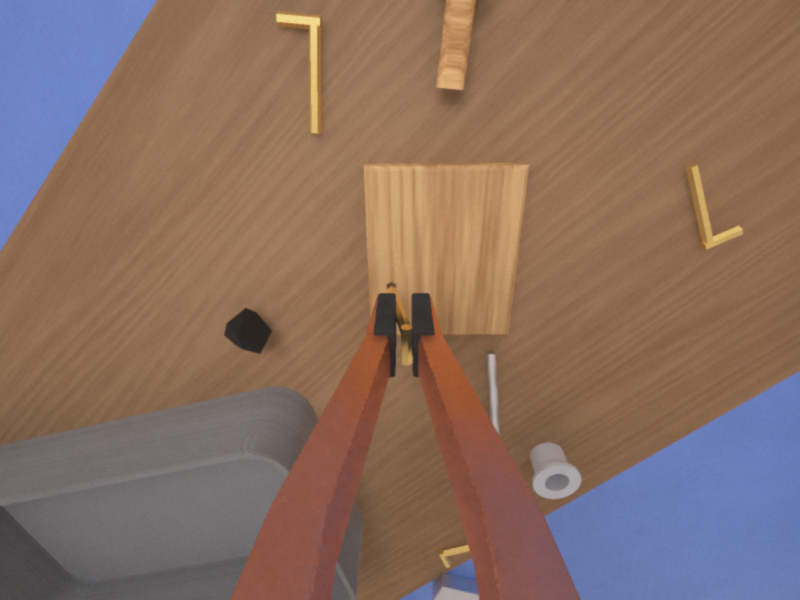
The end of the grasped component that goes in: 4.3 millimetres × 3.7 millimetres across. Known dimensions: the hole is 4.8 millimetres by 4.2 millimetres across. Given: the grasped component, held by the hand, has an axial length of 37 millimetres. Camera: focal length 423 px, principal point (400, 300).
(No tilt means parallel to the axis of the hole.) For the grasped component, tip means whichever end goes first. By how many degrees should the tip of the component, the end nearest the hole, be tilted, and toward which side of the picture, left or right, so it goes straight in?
10.1° to the right
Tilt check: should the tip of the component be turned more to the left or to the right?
right
